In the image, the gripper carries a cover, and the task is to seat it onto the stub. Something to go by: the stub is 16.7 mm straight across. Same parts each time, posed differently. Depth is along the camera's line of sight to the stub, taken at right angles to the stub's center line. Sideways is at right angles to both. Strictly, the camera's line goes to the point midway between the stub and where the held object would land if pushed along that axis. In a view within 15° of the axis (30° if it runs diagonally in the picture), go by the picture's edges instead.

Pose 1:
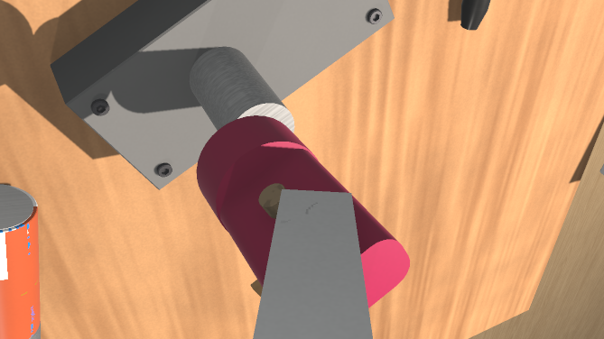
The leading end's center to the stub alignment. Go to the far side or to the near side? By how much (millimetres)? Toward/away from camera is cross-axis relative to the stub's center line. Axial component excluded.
6.8 mm to the far side
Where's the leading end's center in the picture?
(248, 165)
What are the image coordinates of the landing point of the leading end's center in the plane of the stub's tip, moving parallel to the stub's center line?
(226, 130)

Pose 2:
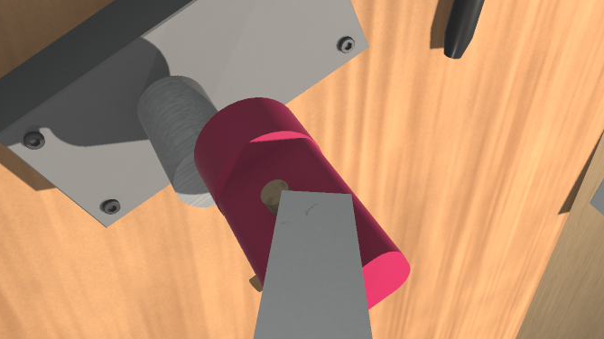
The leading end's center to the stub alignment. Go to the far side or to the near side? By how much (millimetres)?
2.8 mm to the far side
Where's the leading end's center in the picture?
(247, 145)
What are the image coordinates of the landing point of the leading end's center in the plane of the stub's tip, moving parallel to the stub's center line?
(246, 144)

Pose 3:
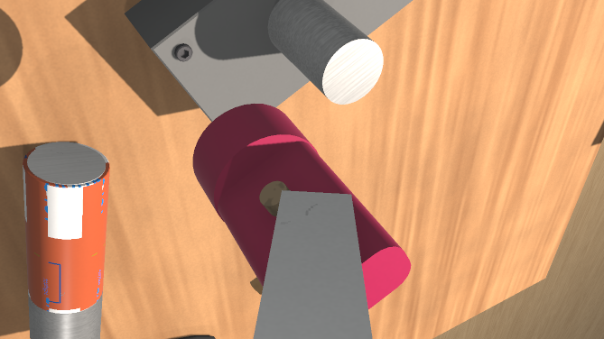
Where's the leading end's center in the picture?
(245, 152)
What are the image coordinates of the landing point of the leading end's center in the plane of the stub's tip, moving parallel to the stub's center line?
(226, 127)

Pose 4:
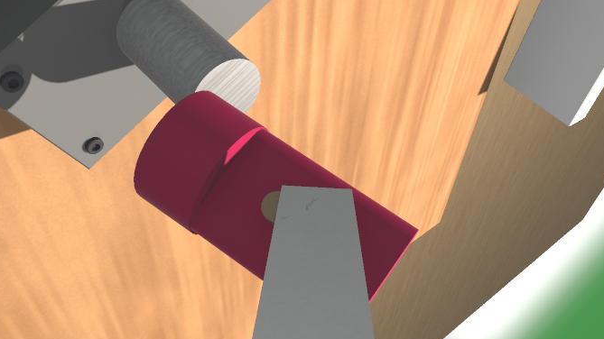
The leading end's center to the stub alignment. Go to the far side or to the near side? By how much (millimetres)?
8.2 mm to the far side
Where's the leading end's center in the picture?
(177, 144)
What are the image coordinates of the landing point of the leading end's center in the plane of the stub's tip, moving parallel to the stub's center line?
(157, 124)

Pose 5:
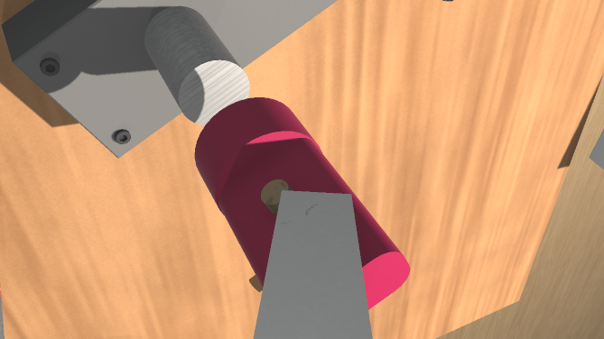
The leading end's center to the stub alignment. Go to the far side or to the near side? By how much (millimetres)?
0.6 mm to the near side
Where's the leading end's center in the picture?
(248, 145)
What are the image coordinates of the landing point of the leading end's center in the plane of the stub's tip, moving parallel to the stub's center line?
(215, 96)
